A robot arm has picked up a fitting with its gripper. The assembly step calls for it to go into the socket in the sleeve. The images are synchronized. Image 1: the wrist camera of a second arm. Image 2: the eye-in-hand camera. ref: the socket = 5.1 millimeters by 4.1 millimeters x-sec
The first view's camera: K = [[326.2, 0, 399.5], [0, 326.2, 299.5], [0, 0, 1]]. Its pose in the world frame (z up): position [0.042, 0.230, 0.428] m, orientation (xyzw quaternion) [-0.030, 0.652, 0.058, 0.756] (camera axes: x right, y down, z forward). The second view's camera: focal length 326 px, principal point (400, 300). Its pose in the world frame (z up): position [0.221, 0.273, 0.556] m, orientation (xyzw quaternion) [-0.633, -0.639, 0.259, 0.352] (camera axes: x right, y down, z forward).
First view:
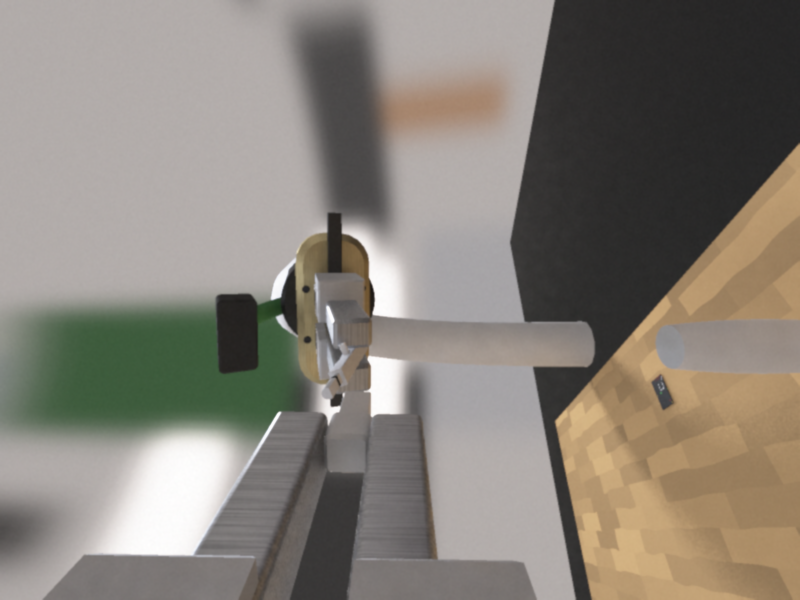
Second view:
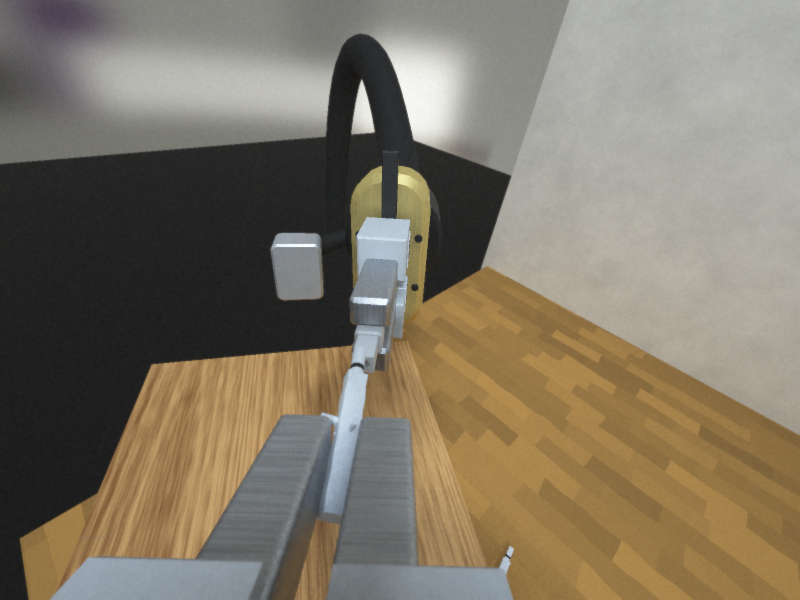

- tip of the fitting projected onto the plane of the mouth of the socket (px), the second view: (362, 342)
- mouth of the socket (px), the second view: (362, 364)
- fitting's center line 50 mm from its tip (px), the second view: (335, 506)
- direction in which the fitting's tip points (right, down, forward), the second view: [0.01, -0.59, 0.81]
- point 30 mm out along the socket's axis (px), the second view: (346, 431)

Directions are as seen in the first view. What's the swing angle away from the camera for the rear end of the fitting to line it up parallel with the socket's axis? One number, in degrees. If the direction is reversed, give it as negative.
-1.4
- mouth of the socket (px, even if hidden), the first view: (358, 402)
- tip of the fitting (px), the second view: (360, 350)
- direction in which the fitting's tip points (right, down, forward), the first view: [-0.10, 0.19, -0.98]

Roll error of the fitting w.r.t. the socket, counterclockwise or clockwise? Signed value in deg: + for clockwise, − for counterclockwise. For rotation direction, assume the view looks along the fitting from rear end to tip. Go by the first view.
23.2

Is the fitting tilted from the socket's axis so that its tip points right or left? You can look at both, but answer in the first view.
left

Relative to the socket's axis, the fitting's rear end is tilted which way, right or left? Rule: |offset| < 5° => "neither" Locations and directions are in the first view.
right
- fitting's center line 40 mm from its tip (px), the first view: (355, 352)
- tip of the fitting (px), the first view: (327, 393)
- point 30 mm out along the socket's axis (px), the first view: (367, 362)
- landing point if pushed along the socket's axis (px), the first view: (324, 401)

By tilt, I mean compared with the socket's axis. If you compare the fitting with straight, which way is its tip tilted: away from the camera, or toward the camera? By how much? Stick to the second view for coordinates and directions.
Toward the camera, 5.2 degrees

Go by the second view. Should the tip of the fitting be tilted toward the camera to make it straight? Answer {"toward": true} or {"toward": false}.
{"toward": false}
